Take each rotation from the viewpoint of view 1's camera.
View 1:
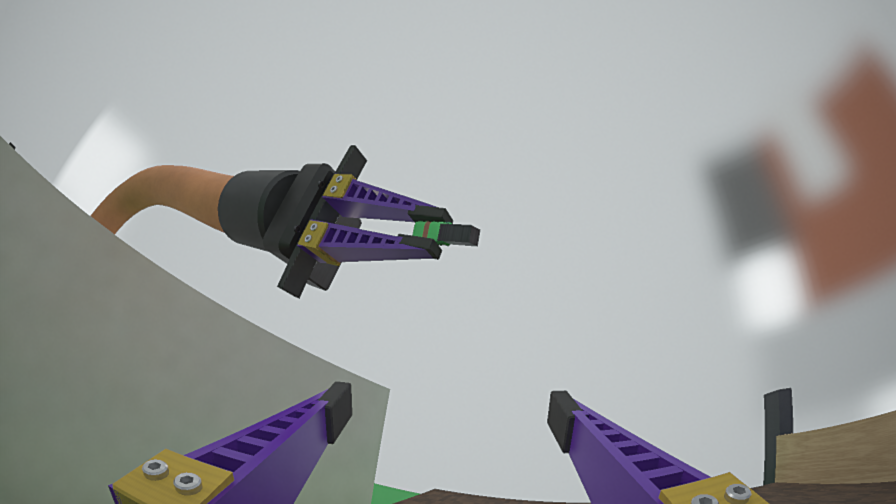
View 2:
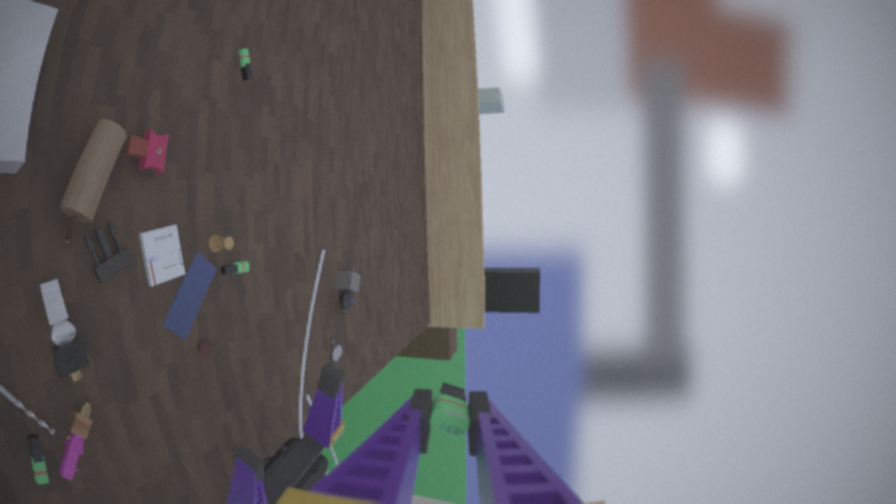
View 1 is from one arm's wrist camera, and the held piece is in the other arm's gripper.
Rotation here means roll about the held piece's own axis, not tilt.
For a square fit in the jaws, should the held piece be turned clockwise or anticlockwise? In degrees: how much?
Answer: clockwise, 16°

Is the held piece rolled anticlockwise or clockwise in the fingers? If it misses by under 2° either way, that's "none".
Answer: anticlockwise
